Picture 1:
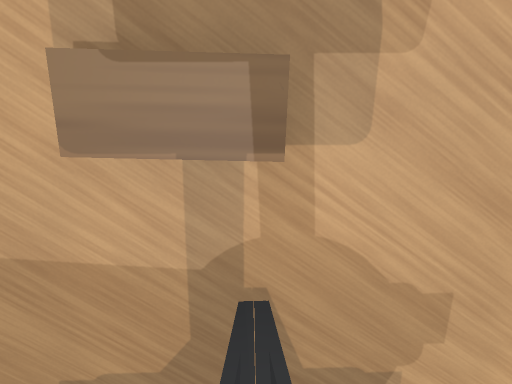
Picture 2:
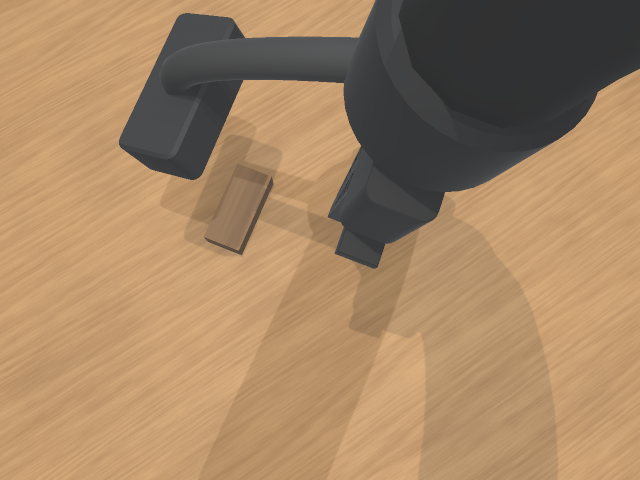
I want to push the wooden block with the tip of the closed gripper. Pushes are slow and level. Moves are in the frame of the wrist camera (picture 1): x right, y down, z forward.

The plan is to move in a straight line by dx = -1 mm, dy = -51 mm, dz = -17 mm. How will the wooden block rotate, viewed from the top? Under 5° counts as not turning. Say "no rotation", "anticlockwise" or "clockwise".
anticlockwise
